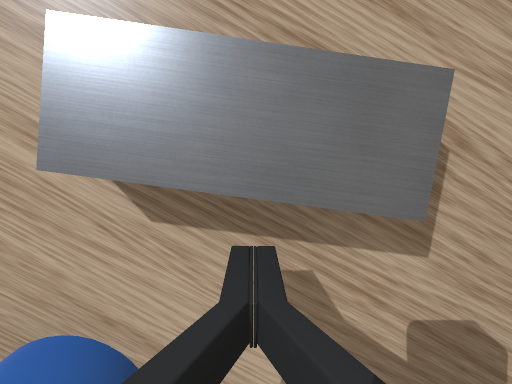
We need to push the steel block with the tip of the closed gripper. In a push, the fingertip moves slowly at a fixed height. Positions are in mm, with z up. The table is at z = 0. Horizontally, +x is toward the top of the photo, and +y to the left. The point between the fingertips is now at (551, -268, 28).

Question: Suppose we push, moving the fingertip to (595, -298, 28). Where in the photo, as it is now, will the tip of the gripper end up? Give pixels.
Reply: (342, 138)

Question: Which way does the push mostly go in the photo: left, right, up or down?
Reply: up

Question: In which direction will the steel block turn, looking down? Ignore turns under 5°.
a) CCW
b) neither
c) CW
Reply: a
